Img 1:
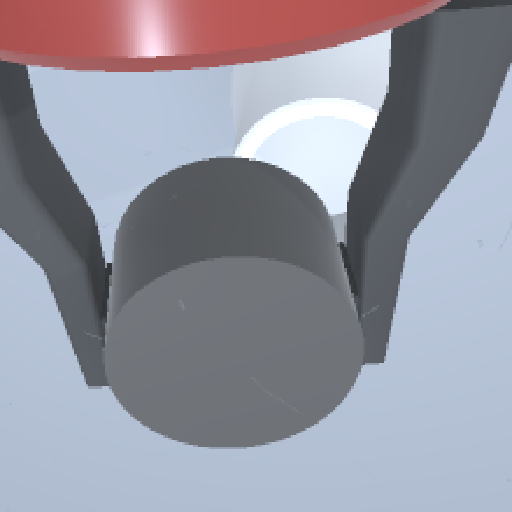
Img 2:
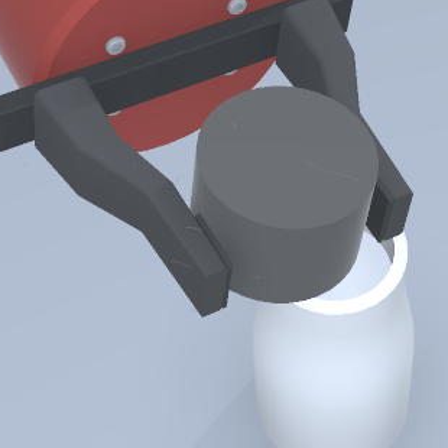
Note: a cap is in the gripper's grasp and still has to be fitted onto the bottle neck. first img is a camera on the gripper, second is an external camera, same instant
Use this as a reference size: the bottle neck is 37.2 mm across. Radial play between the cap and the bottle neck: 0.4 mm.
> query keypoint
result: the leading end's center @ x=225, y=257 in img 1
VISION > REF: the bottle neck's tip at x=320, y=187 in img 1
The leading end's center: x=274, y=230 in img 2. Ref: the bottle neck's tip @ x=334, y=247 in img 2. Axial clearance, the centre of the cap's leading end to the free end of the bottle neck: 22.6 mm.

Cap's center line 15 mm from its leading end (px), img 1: x=229, y=309
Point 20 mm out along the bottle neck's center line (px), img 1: x=318, y=246
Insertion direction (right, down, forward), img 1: [0.12, -0.70, 0.70]
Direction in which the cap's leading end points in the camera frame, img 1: [-0.03, -0.69, 0.72]
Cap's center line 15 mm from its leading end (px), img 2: x=281, y=191
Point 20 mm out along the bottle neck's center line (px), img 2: x=334, y=203
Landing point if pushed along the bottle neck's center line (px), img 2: x=276, y=279
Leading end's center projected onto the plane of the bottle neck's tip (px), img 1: x=236, y=191

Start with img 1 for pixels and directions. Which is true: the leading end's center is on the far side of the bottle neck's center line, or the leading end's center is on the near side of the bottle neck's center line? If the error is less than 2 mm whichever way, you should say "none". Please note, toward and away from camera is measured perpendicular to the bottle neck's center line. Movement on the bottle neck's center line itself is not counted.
Far side

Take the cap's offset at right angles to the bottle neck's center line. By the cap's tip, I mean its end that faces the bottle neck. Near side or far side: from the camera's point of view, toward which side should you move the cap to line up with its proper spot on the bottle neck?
Near side

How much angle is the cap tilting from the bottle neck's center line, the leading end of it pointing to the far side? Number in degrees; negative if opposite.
+1

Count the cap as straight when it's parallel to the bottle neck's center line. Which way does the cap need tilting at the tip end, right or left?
Right

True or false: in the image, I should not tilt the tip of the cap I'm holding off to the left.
True

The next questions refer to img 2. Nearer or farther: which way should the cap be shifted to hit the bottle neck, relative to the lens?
Farther

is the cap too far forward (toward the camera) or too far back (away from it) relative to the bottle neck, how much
too far forward, 9.0 mm
